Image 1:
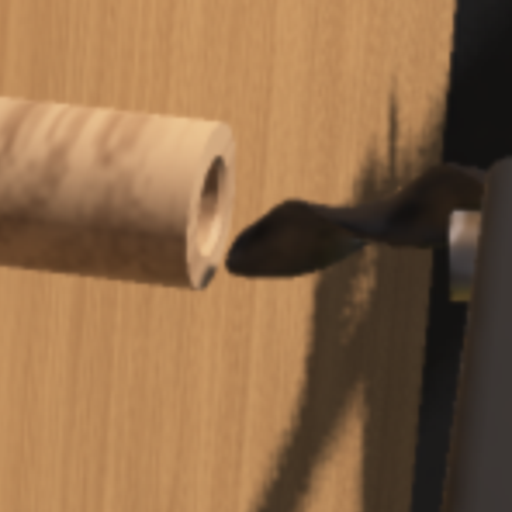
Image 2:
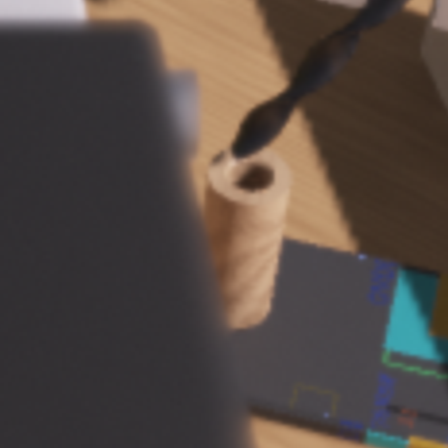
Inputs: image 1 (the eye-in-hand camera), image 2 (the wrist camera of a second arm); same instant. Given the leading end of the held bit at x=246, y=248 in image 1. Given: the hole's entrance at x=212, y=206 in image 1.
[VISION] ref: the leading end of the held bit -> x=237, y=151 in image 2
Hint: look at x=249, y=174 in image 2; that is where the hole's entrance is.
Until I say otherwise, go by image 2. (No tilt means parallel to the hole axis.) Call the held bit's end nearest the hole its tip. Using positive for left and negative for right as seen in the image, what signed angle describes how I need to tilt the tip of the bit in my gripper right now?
-32°

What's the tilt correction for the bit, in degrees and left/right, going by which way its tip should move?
32° right

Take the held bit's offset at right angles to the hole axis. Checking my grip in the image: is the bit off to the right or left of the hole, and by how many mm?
Left, 2.8 mm

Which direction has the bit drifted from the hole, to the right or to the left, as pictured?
It has drifted to the left.

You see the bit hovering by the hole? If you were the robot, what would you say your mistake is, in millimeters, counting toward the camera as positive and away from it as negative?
-1.8 mm

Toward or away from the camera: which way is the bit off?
Away from the camera

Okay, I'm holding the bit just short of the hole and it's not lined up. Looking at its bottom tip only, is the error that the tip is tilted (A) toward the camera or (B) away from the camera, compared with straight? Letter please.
A

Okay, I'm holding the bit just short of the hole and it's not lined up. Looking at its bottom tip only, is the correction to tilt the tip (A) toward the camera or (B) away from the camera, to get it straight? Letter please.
B

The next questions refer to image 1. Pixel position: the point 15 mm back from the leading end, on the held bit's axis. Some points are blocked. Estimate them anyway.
x=373, y=220

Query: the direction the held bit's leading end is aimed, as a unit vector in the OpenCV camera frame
[-0.81, 0.25, 0.54]

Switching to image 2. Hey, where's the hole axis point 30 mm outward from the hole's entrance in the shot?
x=268, y=49

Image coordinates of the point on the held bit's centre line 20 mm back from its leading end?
x=309, y=75

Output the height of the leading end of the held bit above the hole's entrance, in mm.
3.5 mm

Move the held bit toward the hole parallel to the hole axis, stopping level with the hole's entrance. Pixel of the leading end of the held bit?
x=235, y=164

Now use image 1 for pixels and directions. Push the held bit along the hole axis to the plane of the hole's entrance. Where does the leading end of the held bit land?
x=208, y=243

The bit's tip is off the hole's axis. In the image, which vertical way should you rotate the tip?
Up

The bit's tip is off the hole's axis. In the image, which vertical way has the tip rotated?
Down
